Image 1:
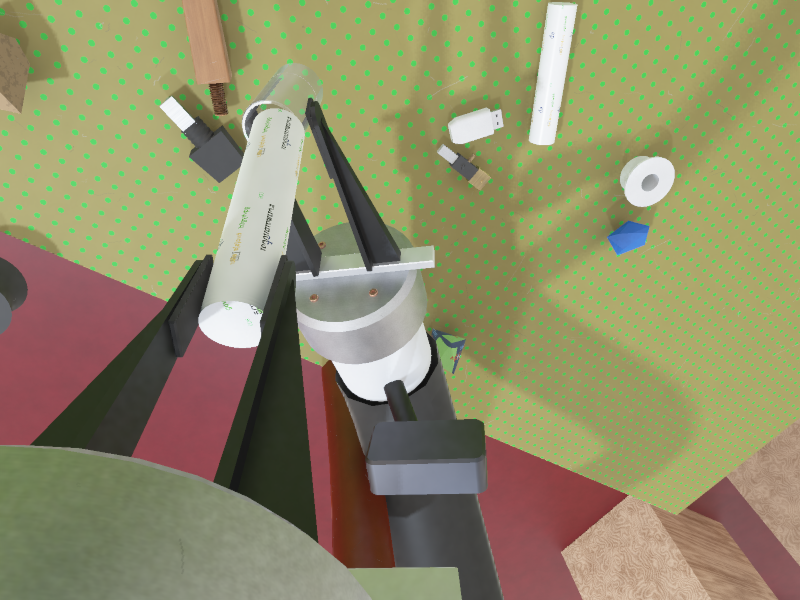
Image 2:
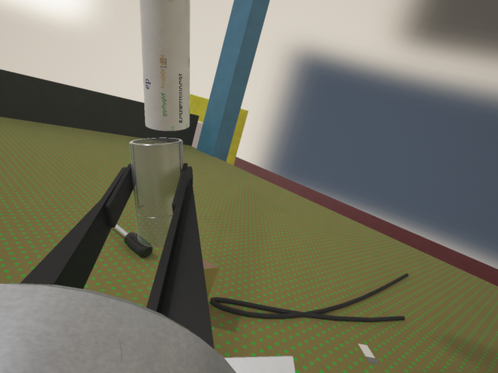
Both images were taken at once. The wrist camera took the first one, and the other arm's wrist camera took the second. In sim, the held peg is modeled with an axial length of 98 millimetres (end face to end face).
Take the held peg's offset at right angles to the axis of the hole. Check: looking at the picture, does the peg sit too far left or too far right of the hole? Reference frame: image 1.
Too far right
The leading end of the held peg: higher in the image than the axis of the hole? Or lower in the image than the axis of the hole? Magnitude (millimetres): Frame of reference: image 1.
higher, 2 mm
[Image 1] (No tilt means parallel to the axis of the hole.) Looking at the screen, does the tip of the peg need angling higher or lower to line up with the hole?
Lower
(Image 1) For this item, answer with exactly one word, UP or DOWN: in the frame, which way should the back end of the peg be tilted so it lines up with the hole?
UP
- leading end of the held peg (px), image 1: (278, 132)
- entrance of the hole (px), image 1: (271, 130)
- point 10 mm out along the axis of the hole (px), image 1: (264, 140)
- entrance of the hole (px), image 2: (156, 140)
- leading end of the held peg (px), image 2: (167, 124)
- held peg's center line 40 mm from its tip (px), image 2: (165, 32)
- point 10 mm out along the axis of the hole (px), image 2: (154, 119)
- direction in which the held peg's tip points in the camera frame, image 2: [-0.07, 0.91, 0.42]
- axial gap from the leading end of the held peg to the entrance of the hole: 7 mm
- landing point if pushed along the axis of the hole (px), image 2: (168, 140)
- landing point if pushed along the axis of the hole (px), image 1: (283, 124)
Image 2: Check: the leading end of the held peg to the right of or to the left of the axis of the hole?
right
